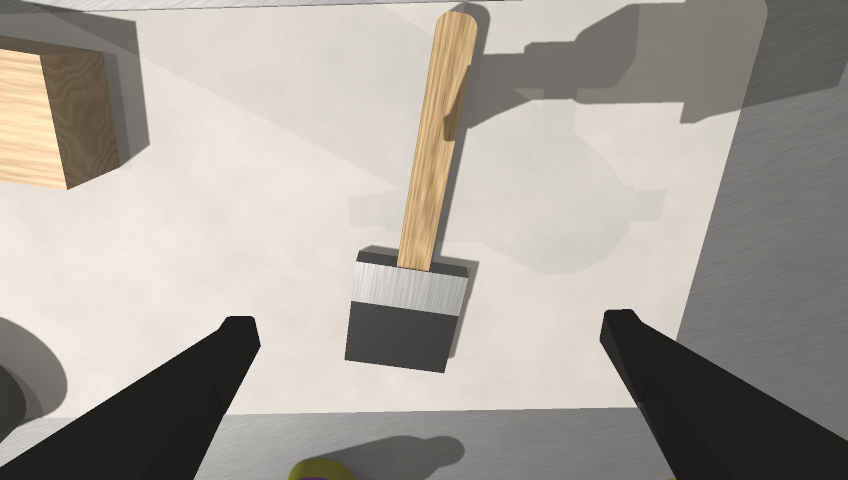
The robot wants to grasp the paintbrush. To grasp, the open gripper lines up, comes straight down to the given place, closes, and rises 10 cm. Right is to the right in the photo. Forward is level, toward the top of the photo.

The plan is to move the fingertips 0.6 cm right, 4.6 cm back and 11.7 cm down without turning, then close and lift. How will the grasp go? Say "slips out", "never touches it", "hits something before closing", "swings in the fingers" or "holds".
holds

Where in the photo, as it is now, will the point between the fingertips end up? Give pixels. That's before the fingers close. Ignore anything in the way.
(437, 269)

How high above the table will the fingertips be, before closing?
0.5 cm

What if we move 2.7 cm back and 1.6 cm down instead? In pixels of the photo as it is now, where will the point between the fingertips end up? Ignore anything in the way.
(429, 364)

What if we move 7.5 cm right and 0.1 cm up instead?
(695, 330)
